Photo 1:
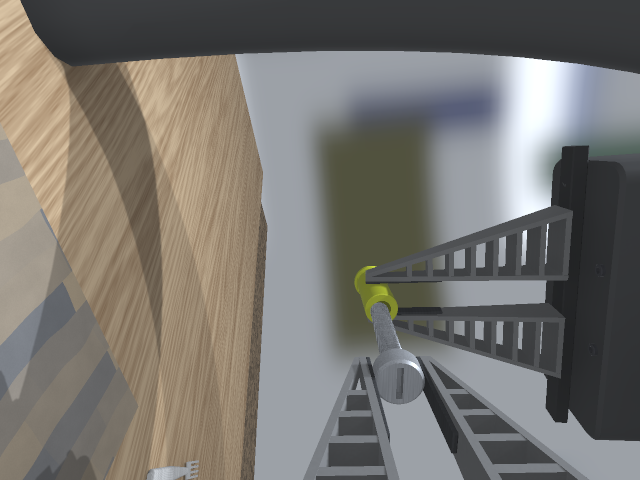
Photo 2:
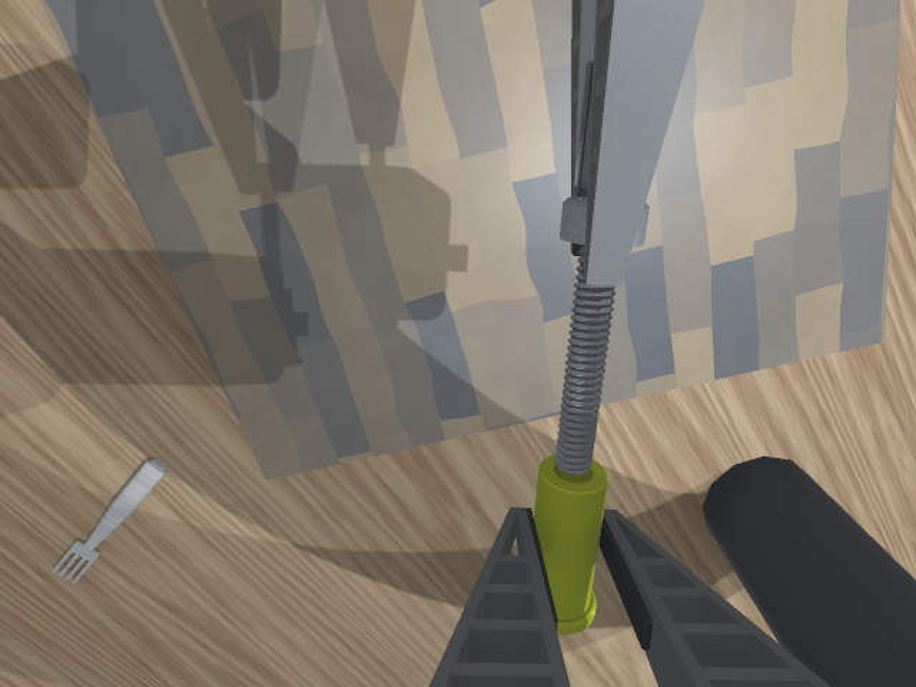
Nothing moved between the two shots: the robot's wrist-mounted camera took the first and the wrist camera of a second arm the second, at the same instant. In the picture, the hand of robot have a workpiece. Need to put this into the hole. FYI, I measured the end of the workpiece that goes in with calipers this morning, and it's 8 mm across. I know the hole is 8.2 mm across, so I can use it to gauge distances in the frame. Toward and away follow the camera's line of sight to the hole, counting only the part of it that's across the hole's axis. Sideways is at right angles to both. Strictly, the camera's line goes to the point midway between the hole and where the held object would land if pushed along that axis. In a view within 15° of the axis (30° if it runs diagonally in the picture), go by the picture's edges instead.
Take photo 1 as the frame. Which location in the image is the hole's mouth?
(381, 309)

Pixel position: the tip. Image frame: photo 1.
(379, 310)

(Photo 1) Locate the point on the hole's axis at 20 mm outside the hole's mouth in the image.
(389, 330)

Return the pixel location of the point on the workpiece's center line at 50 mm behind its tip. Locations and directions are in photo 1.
(397, 374)

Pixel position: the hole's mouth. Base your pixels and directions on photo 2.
(573, 471)

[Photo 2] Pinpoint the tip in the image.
(572, 465)

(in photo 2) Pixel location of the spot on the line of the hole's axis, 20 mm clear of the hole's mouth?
(583, 386)

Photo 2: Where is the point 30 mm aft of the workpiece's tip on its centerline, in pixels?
(589, 332)

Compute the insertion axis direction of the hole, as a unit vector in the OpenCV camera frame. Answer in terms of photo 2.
[-0.03, 0.93, 0.37]

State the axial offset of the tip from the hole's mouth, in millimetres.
0.7 mm

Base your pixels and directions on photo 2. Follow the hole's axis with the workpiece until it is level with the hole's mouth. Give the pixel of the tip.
(572, 467)

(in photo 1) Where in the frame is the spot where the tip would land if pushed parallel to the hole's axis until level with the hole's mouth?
(378, 309)

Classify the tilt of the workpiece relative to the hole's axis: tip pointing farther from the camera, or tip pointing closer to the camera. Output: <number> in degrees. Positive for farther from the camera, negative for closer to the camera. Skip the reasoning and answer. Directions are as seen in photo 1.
+1

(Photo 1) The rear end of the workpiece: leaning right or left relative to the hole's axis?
left

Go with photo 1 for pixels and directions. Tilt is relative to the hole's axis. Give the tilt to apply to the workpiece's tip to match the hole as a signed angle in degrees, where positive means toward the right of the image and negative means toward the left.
-2°
